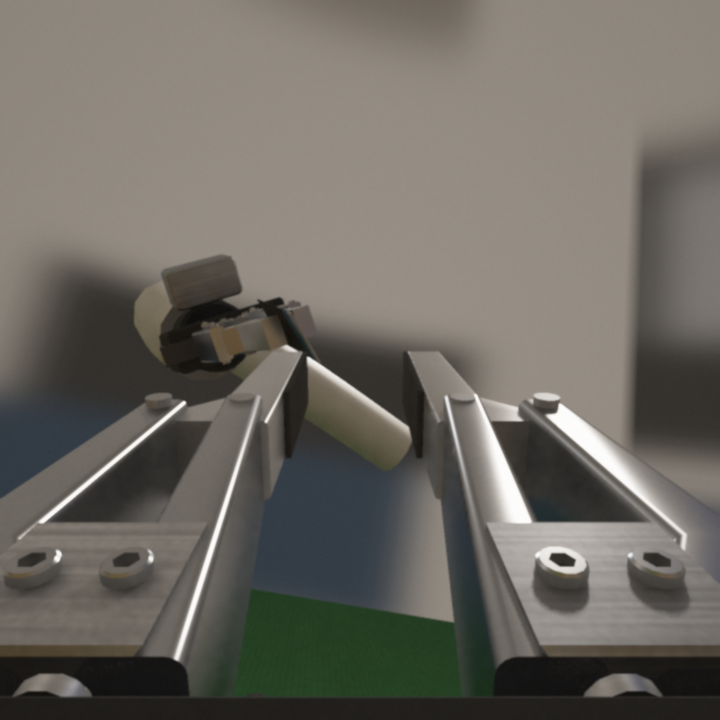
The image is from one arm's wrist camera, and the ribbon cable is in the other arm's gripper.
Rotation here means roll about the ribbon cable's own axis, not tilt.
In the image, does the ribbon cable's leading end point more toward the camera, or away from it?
Toward
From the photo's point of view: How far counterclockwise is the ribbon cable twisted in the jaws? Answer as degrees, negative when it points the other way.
+17
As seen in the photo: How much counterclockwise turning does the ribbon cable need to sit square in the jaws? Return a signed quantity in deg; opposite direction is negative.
-17
